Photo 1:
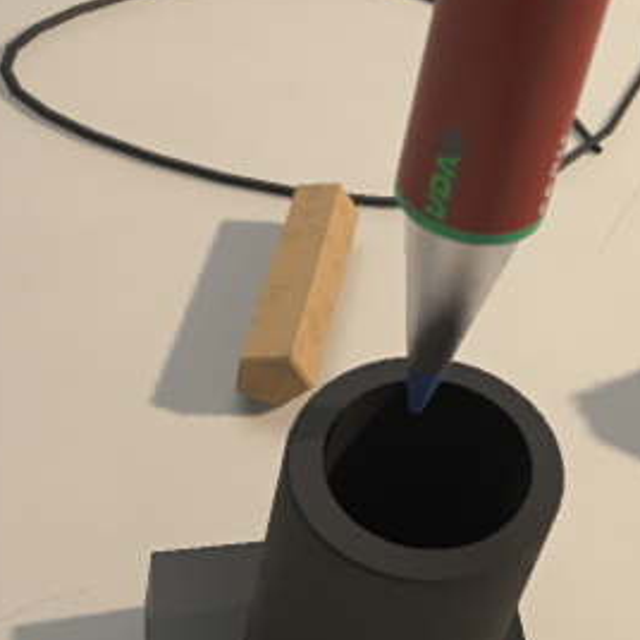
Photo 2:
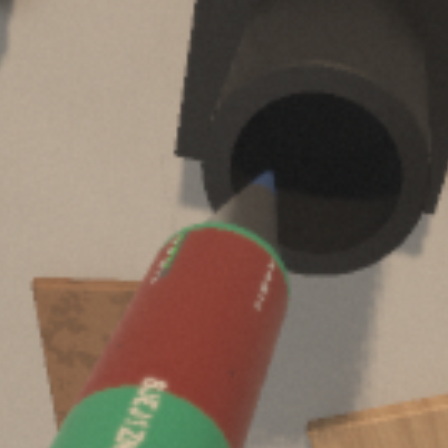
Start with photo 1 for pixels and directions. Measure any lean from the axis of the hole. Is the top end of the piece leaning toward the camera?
No
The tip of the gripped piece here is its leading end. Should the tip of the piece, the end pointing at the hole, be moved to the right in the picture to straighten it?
No
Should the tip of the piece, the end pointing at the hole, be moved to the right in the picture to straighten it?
No
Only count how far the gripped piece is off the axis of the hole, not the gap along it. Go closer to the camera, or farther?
Closer.
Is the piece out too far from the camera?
Yes
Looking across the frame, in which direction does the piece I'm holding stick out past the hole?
To the left.
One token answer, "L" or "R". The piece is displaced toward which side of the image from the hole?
L
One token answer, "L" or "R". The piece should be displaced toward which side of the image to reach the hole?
R
